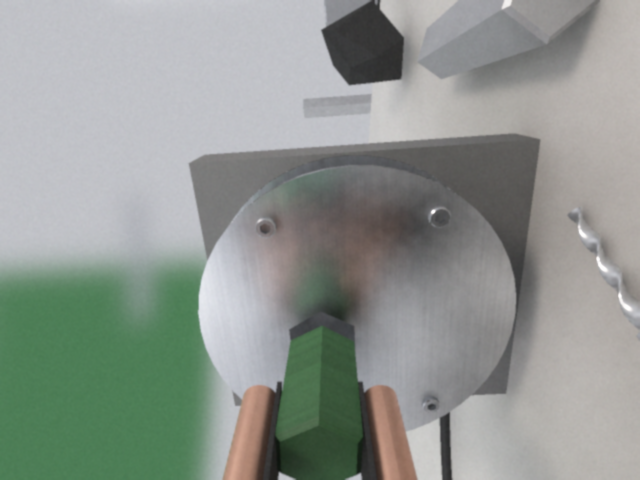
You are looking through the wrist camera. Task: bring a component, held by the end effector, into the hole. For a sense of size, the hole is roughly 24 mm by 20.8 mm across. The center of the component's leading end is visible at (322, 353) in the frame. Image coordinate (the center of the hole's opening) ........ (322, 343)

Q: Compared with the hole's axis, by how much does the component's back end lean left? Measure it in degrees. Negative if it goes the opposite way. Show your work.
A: Leading end at (322, 353)
30 mm back along its center line: (319, 436)
If it were straight, that would be at (321, 436)
The difference has a component of 2.3 px left
At about 4.29 px/mm, that's 2.3 / 4.29 = 0.5 mm
Its back end leans asin(0.5 / 30) = 1° that way, so its leading end points right
=> 1
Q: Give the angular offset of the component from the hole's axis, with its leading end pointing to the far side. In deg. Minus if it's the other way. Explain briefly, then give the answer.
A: If it were straight, the component would be seen about 38° from end-on
It's seen about 38° from end-on
Its back end leans 38 - 38 = 0°
=> 0
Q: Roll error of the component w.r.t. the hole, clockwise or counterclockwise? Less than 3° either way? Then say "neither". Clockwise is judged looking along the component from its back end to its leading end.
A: Clockwise
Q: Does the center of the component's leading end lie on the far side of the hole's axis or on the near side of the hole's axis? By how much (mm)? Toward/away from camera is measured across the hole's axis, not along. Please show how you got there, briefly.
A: Leading end at (322, 353), hole at (322, 343)
Gap along the axis ≈ 6.7 mm
Pushed straight in, it lands at (322, 340)
Its miss has a component of 2.8 px to the near side
Scale that way ≈ 2.59 px/mm
Offset = 2.8 / 2.59 = 1.1 mm
=> 1.1 mm to the near side
